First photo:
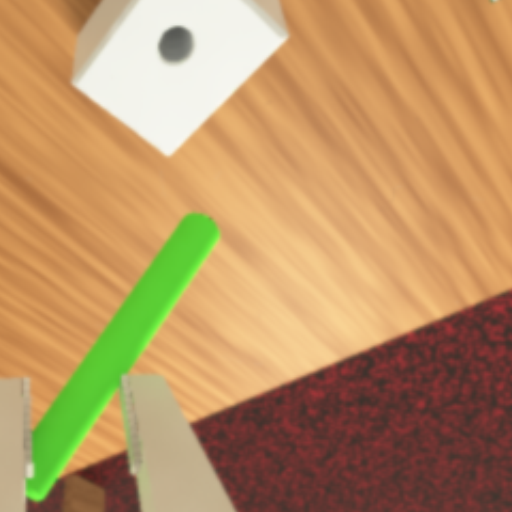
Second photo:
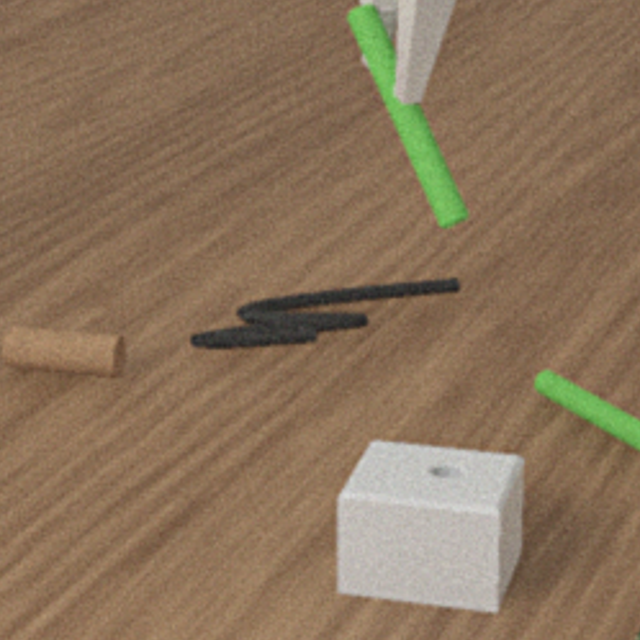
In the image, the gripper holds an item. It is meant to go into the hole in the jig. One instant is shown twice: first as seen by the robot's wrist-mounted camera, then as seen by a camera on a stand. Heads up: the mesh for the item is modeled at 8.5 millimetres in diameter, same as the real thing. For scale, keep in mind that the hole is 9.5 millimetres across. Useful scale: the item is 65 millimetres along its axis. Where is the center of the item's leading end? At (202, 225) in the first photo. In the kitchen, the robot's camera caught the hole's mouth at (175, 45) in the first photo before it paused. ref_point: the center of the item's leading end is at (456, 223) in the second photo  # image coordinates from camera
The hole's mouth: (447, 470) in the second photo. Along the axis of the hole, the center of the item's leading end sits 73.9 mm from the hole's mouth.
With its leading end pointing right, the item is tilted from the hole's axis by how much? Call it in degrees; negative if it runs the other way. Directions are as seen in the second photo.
25
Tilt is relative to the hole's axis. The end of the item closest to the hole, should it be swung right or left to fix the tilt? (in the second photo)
It should be swung left.
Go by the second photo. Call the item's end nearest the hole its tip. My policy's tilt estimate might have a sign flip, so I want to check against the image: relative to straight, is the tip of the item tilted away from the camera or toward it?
The tip is tilted toward the camera.
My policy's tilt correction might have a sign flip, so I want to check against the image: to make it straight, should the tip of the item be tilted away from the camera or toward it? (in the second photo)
The tip should be tilted away from the camera.
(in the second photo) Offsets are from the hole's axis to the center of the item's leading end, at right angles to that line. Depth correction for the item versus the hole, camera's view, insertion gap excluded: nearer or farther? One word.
farther
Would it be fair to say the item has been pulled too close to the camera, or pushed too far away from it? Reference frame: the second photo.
pulled
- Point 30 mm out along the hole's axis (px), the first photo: (178, 105)
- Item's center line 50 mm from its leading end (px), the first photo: (66, 422)
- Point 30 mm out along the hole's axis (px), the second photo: (449, 370)
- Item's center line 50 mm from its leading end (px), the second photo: (381, 57)
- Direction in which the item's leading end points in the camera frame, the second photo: [0.40, 0.91, -0.13]
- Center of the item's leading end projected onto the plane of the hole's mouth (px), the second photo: (451, 475)
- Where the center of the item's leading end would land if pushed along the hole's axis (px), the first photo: (188, 47)
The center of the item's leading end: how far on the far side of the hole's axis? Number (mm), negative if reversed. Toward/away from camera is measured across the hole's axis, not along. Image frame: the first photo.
1
